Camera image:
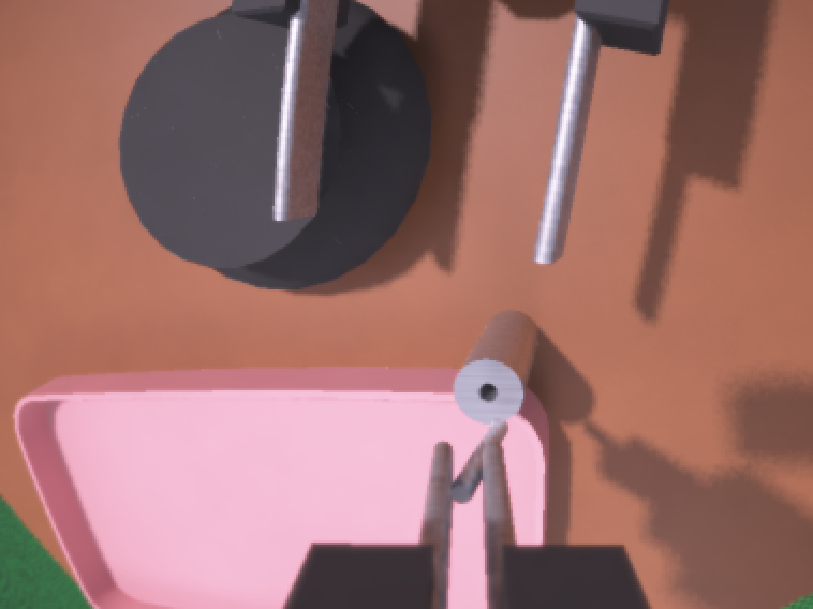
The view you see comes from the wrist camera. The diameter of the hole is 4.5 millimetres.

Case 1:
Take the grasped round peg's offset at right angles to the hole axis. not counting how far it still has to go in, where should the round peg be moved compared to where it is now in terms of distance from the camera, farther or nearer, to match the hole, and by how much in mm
nearer, 4 mm
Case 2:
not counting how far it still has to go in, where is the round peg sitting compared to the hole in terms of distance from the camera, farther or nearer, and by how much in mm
farther, 4 mm
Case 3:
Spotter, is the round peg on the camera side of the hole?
No
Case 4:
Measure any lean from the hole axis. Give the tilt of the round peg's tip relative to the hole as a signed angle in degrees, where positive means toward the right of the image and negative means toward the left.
+4°
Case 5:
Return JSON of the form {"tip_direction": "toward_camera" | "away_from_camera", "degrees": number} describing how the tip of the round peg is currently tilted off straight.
{"tip_direction": "away_from_camera", "degrees": 7}
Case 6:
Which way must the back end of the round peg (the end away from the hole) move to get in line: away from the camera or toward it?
Away from the camera
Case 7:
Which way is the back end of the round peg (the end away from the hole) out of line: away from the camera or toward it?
Toward it
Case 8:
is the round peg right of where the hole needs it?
yes
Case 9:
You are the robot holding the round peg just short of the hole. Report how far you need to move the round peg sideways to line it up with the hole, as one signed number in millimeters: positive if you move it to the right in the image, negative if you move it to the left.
-6 mm
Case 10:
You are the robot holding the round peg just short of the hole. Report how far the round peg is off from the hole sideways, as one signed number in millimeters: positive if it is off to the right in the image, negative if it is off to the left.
+6 mm
